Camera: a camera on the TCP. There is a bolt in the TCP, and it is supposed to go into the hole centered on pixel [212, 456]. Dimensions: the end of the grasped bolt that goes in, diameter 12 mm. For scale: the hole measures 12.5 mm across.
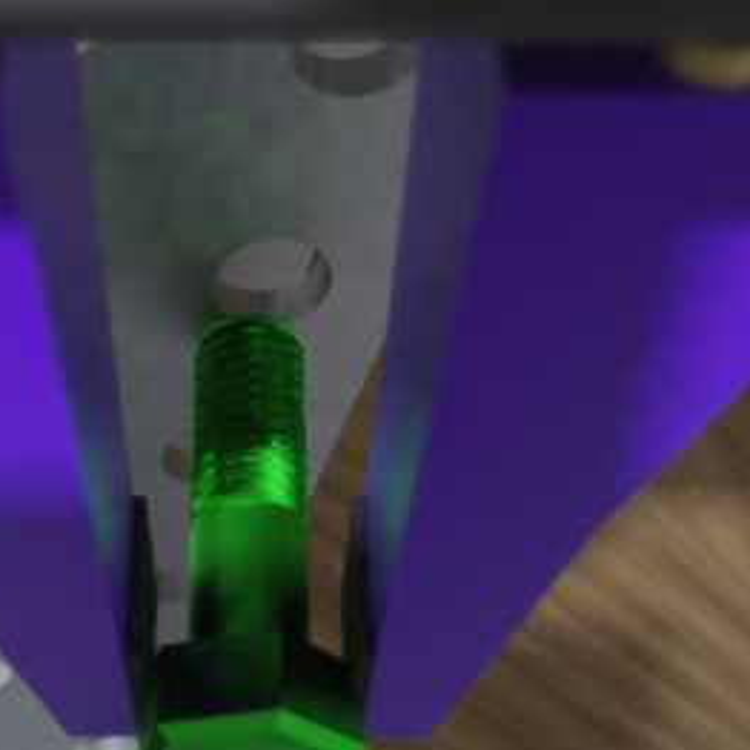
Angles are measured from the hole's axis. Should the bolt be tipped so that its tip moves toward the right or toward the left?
Its tip should move toward the left.

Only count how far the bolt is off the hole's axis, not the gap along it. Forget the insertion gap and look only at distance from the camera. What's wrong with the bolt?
Too close to the camera.

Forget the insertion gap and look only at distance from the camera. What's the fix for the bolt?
Move it away from the camera.

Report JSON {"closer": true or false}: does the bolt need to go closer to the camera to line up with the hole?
{"closer": false}

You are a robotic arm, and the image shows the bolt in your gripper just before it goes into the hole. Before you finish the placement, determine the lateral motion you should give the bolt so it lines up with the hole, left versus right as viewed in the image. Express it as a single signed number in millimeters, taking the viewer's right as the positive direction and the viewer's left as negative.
-6.0 mm

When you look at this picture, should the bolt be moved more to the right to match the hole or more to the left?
left
